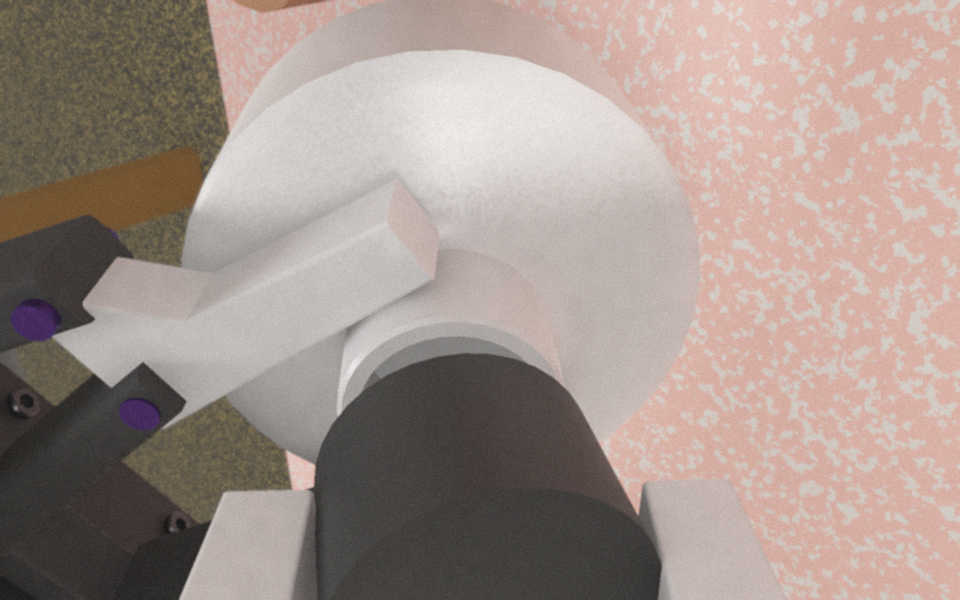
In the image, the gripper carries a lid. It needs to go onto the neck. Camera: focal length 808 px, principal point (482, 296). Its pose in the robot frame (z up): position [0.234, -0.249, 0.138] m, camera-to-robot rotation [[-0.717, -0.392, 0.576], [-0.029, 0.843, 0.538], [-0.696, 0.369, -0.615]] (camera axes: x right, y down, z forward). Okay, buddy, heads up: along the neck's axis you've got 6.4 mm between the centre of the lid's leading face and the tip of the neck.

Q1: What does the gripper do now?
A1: Swing the lid's tail end 8° to the left and 4° away from the viewer, pivoting on its leading end. Move the lid 2 mm toward the viewer. Then slide it straight on.

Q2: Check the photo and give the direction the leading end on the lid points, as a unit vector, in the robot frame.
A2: [0.82, 0.09, -0.56]

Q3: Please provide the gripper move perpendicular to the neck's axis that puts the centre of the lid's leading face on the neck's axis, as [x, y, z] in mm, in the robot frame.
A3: [0.1, -2.5, 0.1]

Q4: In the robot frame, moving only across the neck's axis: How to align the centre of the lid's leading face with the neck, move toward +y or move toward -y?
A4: -y

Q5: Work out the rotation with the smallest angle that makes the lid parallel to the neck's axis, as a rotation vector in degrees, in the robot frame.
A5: [-3, 8, -4]

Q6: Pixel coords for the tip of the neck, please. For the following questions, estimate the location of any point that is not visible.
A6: (452, 413)

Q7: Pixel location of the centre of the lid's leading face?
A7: (455, 471)

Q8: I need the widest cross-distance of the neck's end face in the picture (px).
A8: 221 px

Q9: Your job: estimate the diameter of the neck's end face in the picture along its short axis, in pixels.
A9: 169 px

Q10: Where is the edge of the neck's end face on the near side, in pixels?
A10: (447, 322)

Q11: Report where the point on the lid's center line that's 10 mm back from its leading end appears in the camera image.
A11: (474, 539)

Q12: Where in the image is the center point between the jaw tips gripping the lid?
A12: (479, 523)

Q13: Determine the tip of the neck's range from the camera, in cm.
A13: 9.0 cm

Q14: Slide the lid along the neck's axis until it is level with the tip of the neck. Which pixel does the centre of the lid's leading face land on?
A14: (453, 430)

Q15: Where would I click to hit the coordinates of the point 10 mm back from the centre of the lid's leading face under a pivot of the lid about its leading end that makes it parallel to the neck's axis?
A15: (460, 547)
